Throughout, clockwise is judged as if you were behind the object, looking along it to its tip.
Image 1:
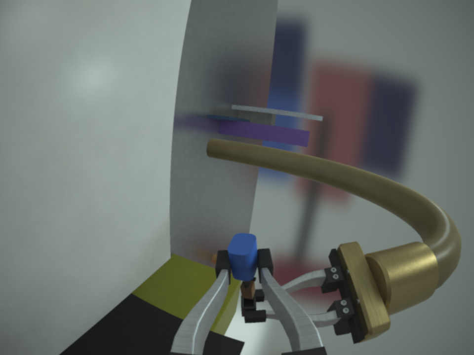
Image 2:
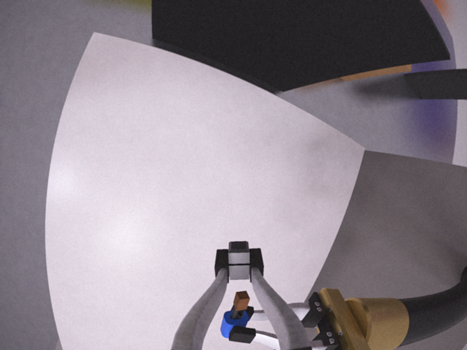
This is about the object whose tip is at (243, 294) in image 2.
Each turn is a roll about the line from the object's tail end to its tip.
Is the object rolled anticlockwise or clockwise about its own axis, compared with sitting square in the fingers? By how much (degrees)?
clockwise, 18°

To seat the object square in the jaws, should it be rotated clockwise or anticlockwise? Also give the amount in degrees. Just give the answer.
anticlockwise, 18°
